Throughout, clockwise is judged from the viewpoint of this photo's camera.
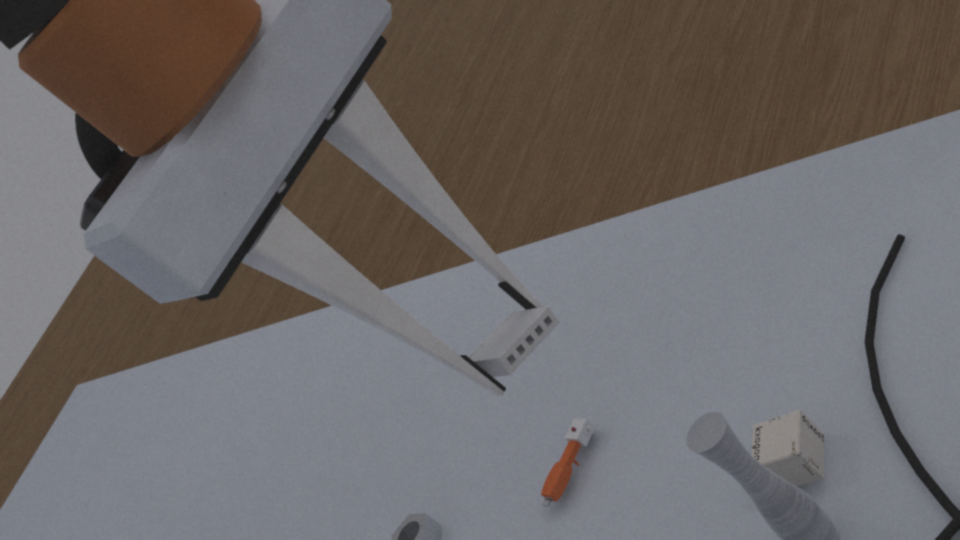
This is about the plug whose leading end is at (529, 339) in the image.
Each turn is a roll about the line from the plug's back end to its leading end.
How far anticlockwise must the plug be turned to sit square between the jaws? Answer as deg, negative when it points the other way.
16
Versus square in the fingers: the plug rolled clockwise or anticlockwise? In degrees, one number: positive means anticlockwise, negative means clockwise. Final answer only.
-16
